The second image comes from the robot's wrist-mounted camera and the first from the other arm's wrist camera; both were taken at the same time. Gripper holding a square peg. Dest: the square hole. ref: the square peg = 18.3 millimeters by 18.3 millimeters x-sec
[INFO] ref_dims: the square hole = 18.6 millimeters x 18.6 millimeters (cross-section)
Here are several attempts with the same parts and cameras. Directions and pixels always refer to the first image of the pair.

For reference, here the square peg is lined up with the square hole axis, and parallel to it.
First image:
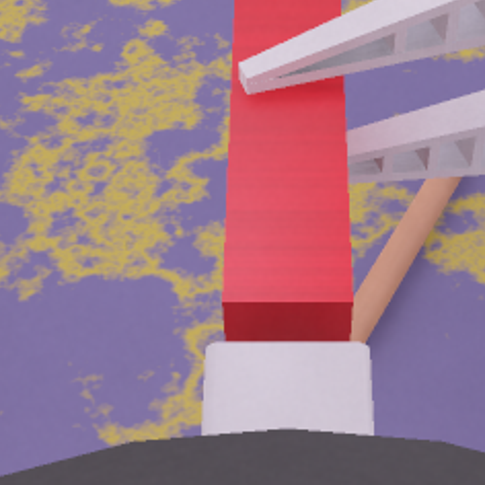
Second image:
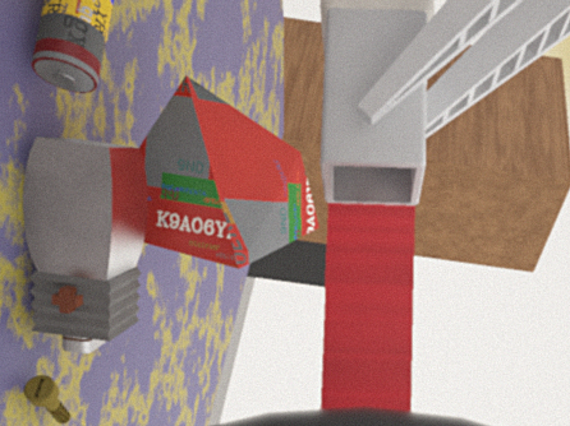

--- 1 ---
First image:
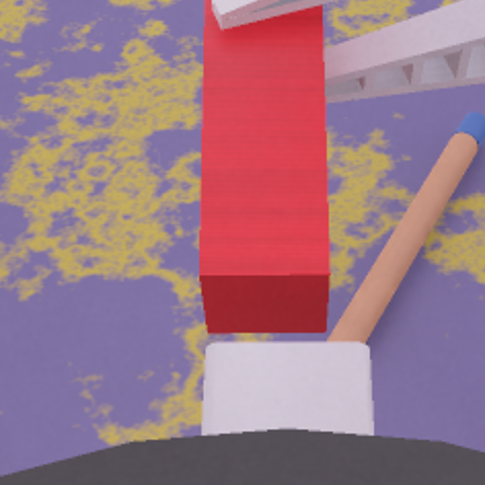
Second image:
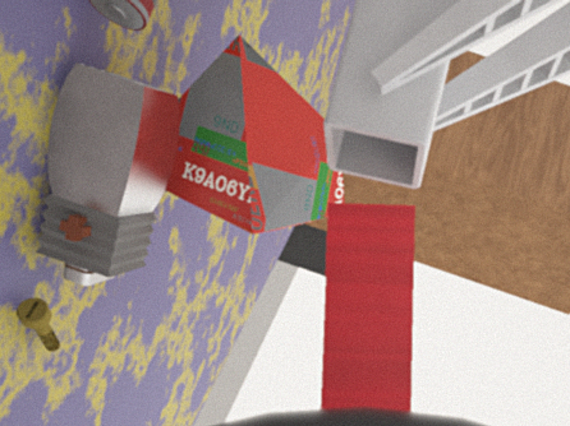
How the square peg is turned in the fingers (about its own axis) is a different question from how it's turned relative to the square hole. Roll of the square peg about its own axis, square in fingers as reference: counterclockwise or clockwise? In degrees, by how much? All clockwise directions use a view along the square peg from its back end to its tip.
0°
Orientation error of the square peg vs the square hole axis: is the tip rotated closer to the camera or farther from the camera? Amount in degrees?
Farther, 12°
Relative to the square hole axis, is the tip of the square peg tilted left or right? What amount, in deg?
Right, 1°
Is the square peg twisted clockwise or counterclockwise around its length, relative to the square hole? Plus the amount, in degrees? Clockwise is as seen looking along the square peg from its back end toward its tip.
0°
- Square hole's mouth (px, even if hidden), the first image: (287, 388)

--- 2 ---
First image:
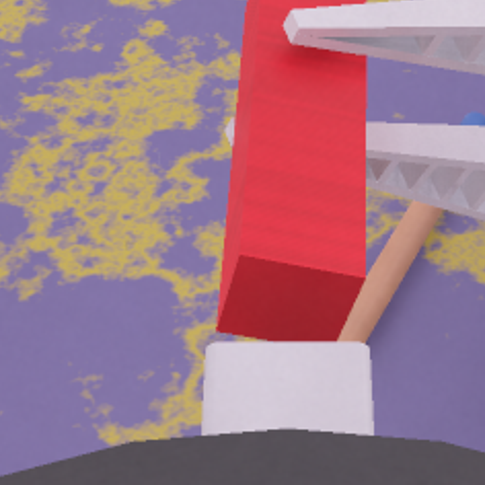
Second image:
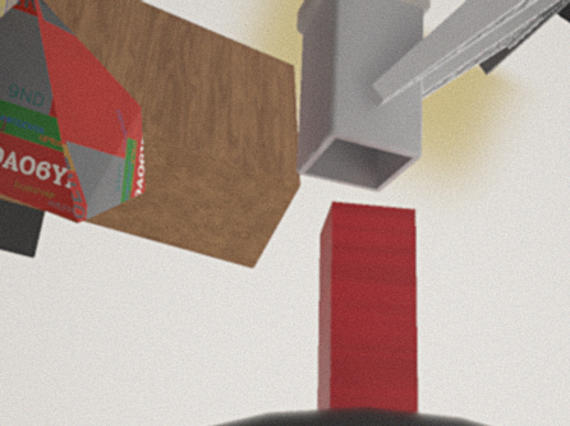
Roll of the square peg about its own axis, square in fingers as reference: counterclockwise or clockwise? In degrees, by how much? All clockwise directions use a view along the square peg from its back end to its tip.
Clockwise, 12°
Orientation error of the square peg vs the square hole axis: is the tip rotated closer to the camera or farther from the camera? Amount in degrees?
Farther, 1°
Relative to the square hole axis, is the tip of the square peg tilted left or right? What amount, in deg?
Left, 2°
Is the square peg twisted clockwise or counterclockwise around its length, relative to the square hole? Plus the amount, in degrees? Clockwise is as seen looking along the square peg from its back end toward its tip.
Counterclockwise, 13°
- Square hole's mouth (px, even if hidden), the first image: (287, 388)

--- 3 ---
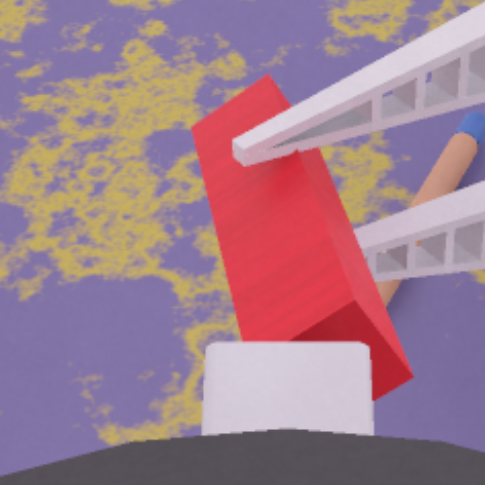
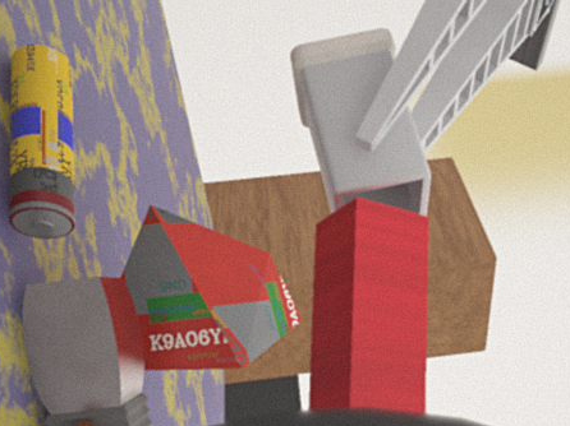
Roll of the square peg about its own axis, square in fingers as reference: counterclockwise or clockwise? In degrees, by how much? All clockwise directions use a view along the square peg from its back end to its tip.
Clockwise, 31°
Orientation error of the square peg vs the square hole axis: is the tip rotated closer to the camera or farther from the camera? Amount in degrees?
Closer, 15°
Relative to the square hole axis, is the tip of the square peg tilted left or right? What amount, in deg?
Right, 10°
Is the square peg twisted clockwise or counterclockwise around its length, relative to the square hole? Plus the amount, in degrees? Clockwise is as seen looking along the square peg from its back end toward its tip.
Clockwise, 31°
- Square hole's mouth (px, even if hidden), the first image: (287, 388)
